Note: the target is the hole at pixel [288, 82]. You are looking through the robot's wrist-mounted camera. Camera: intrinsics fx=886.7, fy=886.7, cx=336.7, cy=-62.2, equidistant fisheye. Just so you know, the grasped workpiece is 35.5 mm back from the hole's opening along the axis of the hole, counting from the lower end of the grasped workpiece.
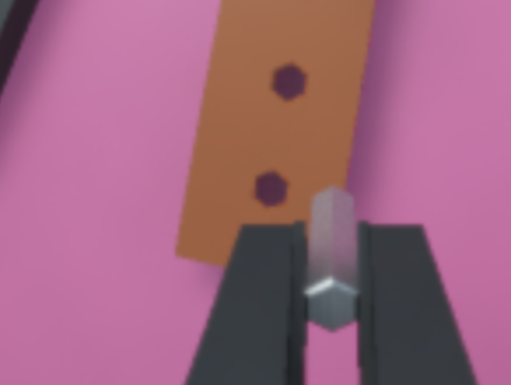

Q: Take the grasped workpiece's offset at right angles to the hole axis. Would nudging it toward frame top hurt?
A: No
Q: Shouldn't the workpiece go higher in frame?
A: Yes
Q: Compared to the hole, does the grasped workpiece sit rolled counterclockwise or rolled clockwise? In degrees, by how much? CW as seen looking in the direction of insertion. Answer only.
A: 8° counterclockwise
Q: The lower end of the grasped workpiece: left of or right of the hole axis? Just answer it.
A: right
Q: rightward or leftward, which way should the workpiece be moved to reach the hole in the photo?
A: leftward
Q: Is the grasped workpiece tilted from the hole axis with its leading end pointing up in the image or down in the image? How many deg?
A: 17° up
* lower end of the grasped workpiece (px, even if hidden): (333, 206)
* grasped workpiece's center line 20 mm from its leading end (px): (332, 250)
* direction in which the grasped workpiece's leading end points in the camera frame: [0.00, -0.03, 1.00]
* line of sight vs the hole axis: 15°
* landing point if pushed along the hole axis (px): (364, 202)
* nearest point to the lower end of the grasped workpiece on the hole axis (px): (241, 59)
